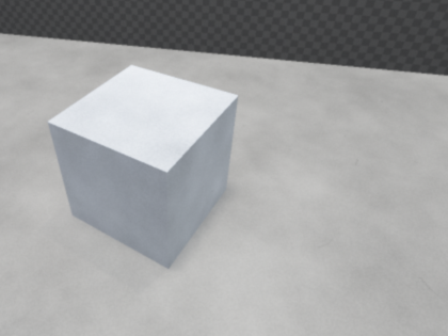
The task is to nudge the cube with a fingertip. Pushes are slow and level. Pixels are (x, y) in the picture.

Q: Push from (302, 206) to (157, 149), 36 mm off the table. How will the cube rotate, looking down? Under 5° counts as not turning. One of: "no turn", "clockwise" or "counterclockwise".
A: no turn
